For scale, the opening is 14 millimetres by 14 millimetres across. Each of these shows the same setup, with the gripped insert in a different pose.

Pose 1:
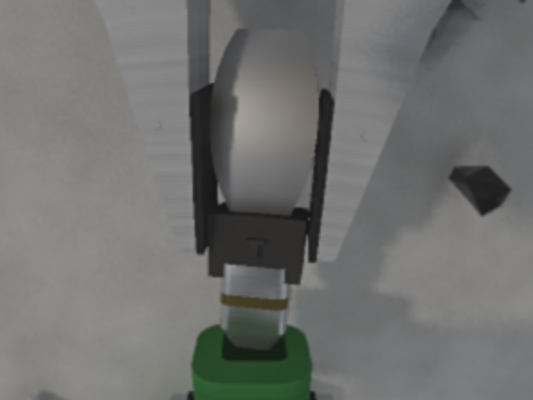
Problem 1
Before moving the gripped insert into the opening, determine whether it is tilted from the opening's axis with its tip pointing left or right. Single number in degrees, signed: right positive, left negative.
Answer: -2.5

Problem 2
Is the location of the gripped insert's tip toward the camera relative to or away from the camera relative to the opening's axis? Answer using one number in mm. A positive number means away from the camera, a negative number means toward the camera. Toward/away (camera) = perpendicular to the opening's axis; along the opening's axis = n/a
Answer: 2.0

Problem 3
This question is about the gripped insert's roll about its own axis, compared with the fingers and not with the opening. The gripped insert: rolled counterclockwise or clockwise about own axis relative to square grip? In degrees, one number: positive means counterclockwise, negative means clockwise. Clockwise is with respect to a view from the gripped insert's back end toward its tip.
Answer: -3.6

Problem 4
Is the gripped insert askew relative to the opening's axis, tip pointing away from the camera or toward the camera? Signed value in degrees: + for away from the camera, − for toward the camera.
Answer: 0.1

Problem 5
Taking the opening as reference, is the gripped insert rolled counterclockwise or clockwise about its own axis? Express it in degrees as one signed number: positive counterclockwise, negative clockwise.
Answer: -9.1

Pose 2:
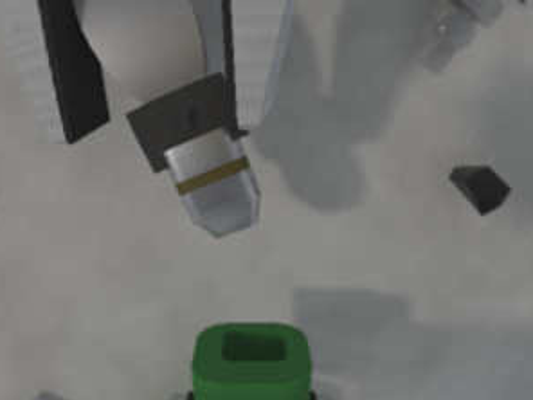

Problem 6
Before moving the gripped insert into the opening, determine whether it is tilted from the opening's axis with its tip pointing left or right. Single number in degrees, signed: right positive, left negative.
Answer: 21.5

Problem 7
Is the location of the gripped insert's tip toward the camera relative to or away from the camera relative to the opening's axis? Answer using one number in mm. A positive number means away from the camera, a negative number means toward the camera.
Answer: 1.8

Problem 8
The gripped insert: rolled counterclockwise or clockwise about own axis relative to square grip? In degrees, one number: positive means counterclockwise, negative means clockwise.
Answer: 10.4

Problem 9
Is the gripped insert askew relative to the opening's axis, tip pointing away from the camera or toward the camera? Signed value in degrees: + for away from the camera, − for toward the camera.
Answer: -2.0

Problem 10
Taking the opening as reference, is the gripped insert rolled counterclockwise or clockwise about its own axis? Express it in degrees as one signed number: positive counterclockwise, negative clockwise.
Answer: 0.2

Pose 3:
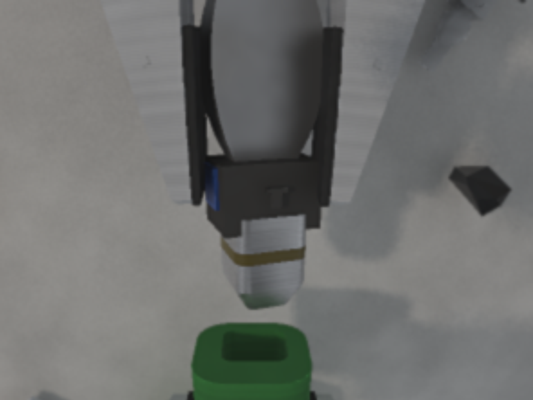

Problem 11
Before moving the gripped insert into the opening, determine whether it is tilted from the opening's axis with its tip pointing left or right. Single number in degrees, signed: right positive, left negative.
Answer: 0.7

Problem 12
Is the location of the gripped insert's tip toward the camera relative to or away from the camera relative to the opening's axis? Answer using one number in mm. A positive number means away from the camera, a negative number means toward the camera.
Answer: -0.8

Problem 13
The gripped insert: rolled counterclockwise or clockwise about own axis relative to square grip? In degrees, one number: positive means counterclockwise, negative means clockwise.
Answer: 18.8

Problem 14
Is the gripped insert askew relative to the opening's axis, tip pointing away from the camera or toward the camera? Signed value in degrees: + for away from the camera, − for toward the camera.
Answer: 4.6

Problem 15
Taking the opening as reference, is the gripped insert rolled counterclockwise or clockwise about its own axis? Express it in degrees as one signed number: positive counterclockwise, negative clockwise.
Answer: 18.8

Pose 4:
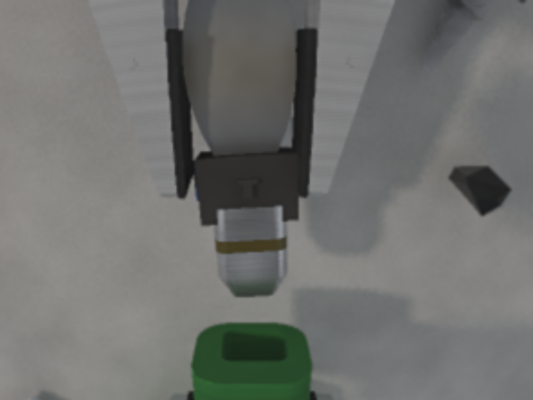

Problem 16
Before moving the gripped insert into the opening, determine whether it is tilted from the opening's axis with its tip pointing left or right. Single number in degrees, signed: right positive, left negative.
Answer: 3.1

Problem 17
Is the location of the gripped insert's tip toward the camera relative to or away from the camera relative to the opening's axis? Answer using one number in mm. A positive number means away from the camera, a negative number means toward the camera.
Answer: 3.2

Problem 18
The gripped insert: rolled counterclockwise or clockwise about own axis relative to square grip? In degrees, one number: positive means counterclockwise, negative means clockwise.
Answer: 0.1

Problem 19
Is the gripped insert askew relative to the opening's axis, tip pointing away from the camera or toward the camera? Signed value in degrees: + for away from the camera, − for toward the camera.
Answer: 2.2

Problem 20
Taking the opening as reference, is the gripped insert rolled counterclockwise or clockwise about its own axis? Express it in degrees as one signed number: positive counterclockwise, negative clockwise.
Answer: 1.1

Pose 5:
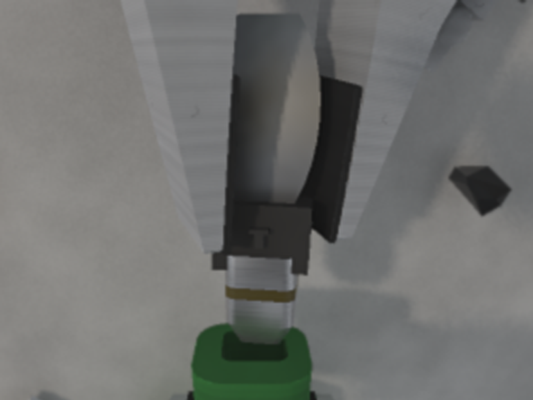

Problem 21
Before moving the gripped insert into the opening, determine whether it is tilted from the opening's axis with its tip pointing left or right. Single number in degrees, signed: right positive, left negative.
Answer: -0.4

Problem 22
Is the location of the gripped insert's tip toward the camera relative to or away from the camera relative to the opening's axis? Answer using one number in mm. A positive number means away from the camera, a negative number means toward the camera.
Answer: -0.4

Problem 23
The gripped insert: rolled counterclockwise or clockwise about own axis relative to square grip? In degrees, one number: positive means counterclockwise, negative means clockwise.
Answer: -30.8

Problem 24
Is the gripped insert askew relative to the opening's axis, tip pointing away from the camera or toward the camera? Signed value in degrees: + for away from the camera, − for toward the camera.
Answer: 0.0

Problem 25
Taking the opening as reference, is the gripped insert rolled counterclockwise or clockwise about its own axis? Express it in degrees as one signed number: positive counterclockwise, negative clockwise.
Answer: -8.1

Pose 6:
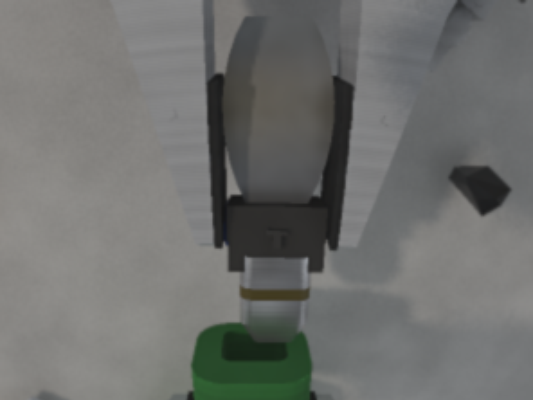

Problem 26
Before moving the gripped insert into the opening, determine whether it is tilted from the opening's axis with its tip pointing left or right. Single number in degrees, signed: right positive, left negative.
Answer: 0.0

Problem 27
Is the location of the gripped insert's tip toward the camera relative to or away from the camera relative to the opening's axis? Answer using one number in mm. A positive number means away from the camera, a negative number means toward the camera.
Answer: 0.8

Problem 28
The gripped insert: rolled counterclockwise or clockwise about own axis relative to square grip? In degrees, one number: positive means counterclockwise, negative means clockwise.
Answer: 0.0

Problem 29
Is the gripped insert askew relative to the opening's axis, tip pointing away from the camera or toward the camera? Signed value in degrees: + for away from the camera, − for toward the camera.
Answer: 0.0

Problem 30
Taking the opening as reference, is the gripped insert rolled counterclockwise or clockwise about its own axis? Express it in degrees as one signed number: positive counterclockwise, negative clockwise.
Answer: -0.5

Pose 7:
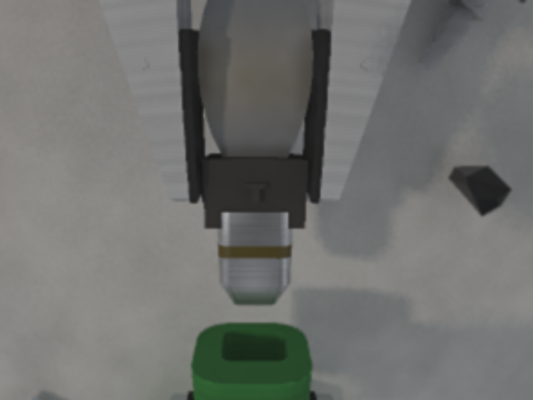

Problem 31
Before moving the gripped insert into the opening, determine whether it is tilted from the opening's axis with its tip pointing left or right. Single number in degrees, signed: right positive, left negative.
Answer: 0.0

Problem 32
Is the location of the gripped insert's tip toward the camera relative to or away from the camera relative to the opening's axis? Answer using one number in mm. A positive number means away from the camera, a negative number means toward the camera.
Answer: 0.0

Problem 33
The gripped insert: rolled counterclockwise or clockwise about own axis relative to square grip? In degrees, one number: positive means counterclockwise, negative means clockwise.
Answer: 0.0

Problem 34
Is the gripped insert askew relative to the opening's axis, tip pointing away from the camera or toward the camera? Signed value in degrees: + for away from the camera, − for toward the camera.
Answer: 0.0

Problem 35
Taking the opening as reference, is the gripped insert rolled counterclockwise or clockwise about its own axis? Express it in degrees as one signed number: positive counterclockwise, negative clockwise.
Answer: 0.0

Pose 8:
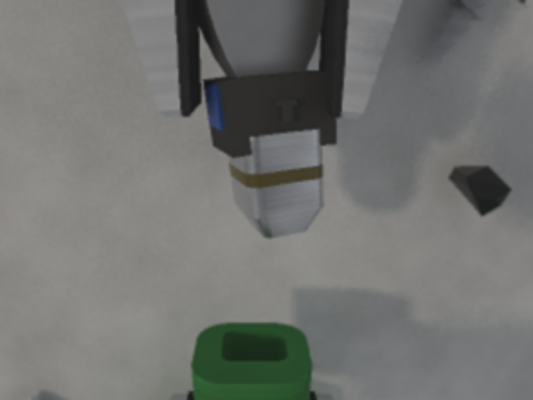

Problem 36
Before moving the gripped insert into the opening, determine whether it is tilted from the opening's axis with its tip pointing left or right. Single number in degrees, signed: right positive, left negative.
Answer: 5.5

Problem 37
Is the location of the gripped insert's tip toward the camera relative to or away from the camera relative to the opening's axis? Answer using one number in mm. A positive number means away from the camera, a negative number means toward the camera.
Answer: -2.2

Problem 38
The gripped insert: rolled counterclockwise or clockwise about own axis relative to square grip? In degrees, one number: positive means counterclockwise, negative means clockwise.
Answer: 18.7

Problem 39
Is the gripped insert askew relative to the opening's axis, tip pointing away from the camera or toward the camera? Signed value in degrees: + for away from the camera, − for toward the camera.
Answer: 8.2

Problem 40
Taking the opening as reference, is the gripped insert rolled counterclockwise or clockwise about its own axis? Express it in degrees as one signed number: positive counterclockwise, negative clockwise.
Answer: 18.3
